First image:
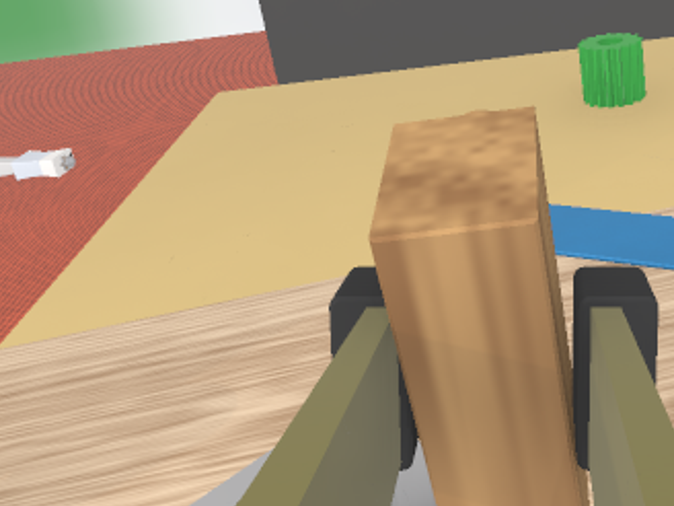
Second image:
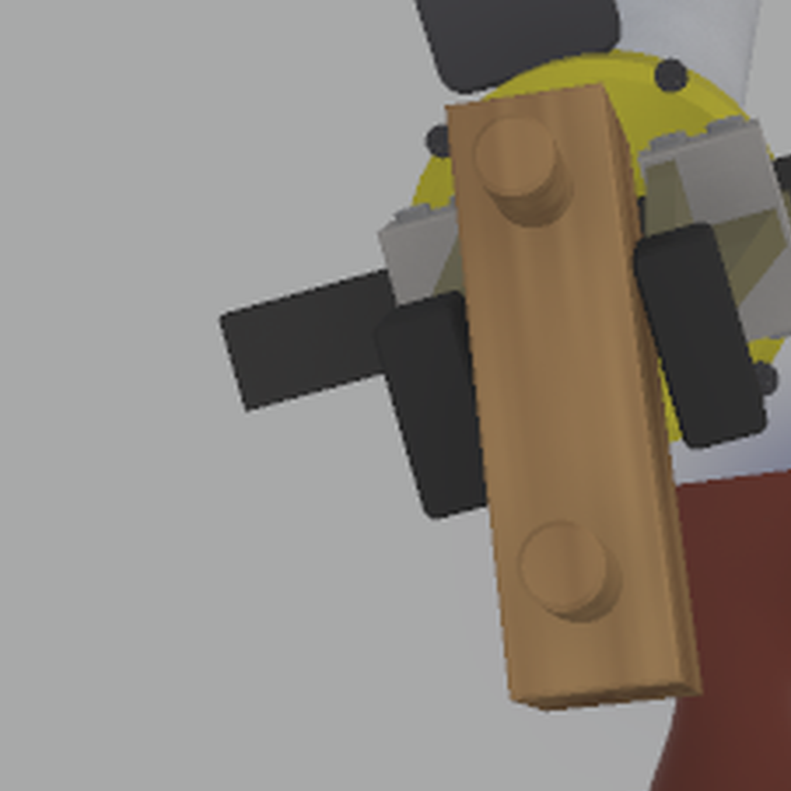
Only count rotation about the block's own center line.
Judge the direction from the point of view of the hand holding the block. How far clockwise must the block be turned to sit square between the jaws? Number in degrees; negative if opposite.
8
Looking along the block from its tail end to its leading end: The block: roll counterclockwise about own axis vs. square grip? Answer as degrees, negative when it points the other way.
8
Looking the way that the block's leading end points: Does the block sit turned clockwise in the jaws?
no
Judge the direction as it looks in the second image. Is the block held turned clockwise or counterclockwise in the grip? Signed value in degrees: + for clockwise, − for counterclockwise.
8
